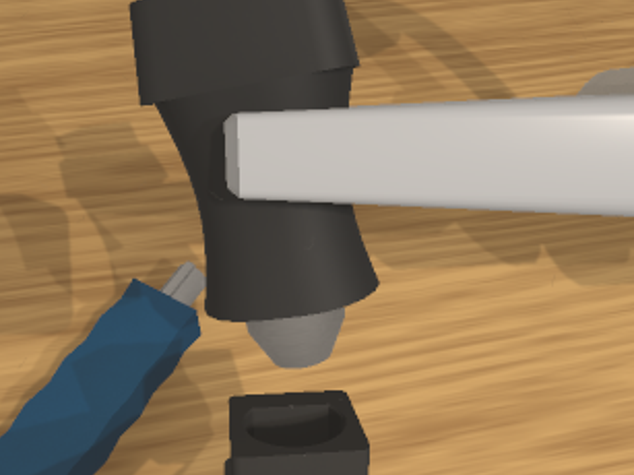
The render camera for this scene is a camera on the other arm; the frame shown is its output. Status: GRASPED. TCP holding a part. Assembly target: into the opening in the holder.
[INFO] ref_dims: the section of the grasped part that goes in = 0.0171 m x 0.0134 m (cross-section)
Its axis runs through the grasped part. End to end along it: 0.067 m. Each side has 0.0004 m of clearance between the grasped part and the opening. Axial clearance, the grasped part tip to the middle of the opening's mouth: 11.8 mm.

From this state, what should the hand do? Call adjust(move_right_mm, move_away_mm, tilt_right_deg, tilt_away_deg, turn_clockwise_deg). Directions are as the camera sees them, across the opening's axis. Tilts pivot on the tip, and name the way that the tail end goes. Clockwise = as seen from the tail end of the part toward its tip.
adjust(-1.5, -2.0, 10, 1, -16)
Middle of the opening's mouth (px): [294, 420]
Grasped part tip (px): [302, 355]
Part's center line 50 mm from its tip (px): [246, 44]
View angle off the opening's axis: 61.9 deg
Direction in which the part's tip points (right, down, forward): [0.17, 0.91, 0.39]
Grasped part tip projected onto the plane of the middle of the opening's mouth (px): [302, 415]
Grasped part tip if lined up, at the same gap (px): [293, 360]
